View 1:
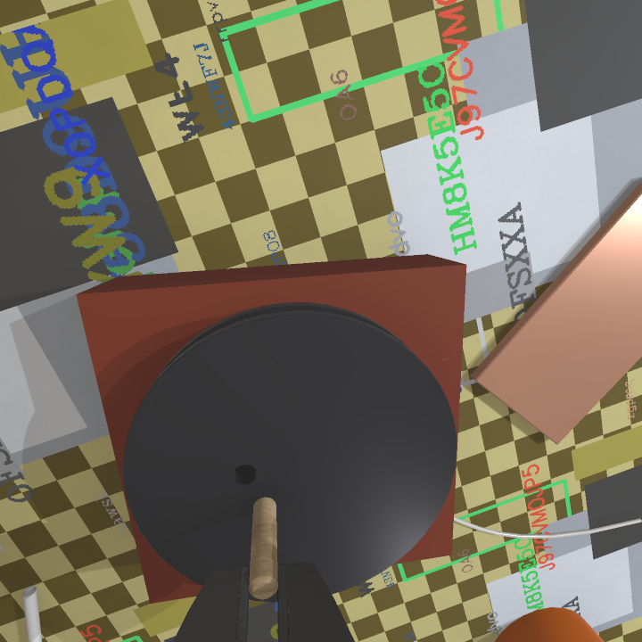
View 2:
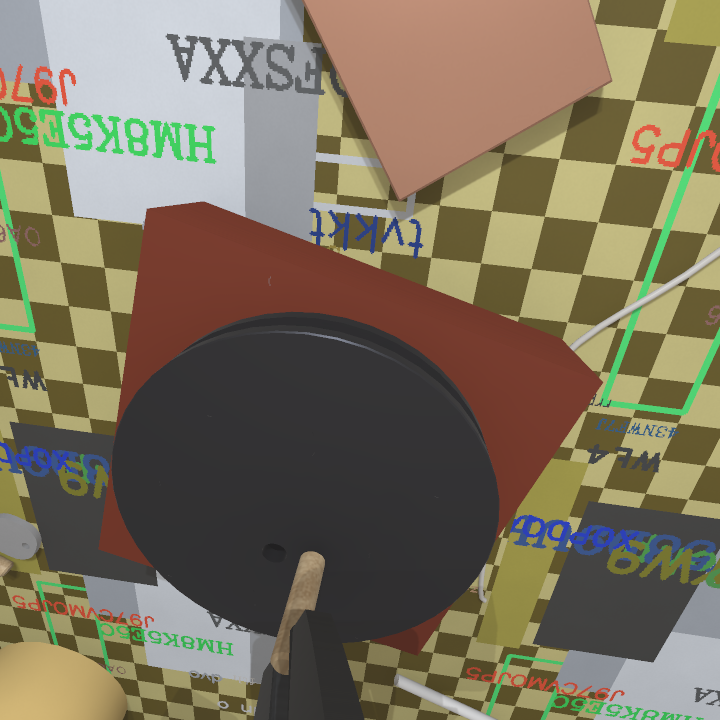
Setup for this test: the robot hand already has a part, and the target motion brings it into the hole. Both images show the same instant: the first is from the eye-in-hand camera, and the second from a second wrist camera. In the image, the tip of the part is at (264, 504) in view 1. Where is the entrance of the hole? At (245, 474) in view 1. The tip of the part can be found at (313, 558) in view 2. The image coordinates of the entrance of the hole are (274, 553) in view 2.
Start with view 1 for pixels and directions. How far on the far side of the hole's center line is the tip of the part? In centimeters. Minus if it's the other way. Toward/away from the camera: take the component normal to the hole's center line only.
1.05
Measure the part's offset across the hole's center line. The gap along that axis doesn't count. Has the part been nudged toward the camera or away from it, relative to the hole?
Away from it
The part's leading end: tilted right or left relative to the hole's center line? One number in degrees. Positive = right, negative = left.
0
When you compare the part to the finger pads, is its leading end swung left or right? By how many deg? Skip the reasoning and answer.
0 degrees
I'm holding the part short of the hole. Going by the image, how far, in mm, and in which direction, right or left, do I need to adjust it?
7.0 mm, left
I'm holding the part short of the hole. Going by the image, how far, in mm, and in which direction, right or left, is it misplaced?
7.0 mm, right
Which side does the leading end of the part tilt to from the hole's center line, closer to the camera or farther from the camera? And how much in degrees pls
1 degree farther
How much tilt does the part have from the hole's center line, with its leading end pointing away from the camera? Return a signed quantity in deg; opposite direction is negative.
1
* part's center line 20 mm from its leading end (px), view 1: (264, 554)
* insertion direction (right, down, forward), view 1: [-0.13, -0.27, 0.95]
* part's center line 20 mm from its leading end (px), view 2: (296, 621)
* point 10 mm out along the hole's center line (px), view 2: (264, 581)
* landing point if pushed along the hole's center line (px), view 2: (314, 553)
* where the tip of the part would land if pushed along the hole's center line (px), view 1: (265, 500)
